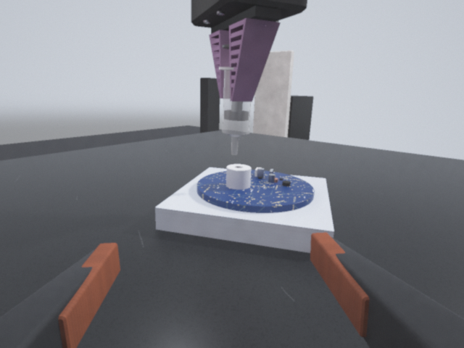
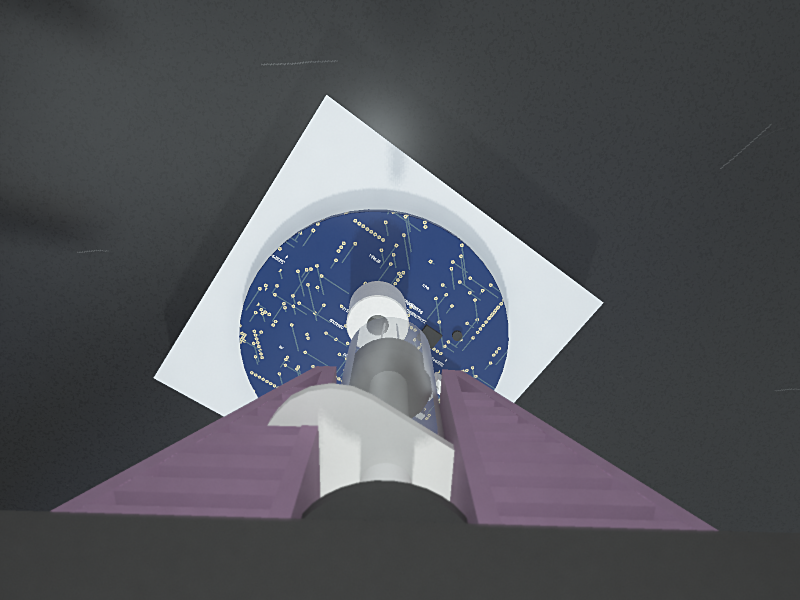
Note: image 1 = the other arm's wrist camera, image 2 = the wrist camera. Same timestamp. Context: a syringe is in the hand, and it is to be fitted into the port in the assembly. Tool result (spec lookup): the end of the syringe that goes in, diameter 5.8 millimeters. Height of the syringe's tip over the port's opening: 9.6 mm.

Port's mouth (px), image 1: (238, 167)
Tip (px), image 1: (234, 154)
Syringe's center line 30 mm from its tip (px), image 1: (236, 115)
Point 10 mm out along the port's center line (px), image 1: (239, 154)
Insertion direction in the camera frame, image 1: [-0.03, 0.96, 0.27]
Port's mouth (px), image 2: (377, 325)
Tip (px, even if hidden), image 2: (390, 328)
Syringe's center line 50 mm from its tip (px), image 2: (387, 432)
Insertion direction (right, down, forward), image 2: [-0.03, -0.33, 0.94]
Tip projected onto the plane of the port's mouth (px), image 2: (389, 316)
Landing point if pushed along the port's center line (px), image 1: (233, 166)
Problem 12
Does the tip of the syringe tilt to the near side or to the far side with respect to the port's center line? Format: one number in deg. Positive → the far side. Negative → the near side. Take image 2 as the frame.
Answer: -0.5
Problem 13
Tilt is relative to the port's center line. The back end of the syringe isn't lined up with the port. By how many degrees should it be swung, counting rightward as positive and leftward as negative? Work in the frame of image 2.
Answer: +2.1°
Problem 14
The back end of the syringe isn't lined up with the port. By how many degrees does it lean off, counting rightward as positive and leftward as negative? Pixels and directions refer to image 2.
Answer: -2.1°
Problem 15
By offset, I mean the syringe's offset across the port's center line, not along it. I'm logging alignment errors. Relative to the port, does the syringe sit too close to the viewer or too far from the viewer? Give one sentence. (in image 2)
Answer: It sits too close to the viewer.
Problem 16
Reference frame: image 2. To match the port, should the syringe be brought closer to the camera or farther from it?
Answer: Farther
